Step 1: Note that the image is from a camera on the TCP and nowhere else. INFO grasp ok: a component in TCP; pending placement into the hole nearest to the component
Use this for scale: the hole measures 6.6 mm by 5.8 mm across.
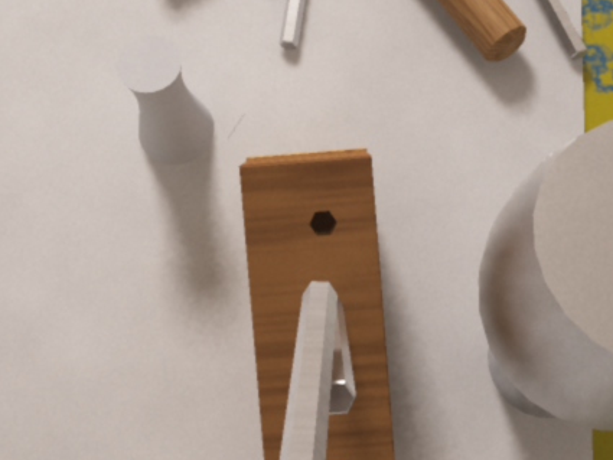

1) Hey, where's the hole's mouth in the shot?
(323, 223)

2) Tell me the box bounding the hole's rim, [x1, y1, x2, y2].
[309, 210, 336, 235]

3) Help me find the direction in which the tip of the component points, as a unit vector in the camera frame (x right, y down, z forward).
[0.06, -0.39, 0.92]

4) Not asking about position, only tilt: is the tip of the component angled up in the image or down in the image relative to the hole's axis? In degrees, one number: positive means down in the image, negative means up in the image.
-20

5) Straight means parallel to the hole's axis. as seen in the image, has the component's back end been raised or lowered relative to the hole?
it's been lowered.

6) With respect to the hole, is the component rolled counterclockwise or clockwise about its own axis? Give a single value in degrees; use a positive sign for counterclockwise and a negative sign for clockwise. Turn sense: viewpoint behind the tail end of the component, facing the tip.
-5

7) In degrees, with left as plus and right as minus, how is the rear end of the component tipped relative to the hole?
+3°

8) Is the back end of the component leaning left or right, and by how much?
Left, 3°

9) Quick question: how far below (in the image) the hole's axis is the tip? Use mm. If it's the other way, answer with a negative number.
+7

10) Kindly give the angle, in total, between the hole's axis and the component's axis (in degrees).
20°
